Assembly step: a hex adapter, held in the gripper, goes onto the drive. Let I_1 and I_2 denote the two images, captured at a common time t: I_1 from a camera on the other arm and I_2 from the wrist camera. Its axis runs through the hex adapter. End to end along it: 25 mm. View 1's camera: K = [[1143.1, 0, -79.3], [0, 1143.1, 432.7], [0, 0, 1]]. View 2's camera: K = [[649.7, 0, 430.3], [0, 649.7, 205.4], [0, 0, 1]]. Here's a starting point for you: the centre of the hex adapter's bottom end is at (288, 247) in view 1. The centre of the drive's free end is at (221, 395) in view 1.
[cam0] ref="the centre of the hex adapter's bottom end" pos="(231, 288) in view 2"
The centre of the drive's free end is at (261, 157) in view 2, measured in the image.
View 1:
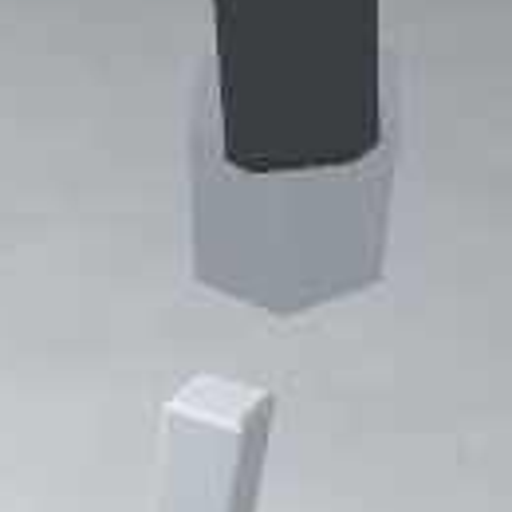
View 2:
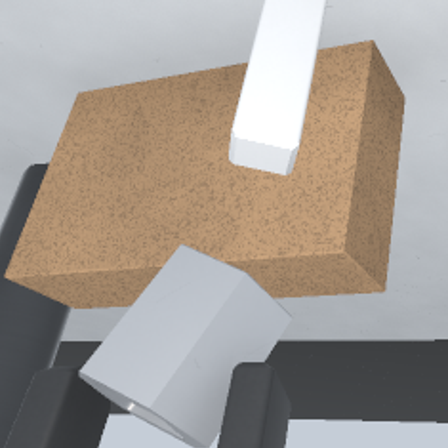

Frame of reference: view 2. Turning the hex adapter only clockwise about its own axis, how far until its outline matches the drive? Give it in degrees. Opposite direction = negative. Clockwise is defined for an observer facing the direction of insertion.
21
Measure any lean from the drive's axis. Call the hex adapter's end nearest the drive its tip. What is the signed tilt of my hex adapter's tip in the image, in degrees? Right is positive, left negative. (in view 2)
22°
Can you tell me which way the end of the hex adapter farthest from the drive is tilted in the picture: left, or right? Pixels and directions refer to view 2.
Left
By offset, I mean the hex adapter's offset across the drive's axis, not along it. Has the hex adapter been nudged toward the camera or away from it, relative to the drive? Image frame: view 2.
Away from it
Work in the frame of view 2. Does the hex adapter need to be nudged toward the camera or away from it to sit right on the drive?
Toward it
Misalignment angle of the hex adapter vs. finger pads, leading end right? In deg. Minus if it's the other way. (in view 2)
26
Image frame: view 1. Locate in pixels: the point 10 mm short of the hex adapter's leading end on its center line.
(290, 188)
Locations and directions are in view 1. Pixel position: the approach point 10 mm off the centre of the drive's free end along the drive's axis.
(230, 335)
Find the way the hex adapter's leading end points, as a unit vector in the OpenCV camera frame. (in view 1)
[0.21, 0.62, 0.76]
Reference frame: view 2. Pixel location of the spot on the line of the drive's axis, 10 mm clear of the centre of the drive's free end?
(252, 202)
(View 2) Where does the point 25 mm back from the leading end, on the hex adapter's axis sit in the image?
(143, 411)
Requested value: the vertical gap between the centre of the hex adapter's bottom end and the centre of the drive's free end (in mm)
25.2 mm
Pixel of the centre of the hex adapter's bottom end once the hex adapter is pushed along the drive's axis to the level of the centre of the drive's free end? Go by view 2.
(257, 171)
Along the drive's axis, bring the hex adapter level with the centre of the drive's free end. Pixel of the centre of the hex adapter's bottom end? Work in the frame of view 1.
(260, 409)
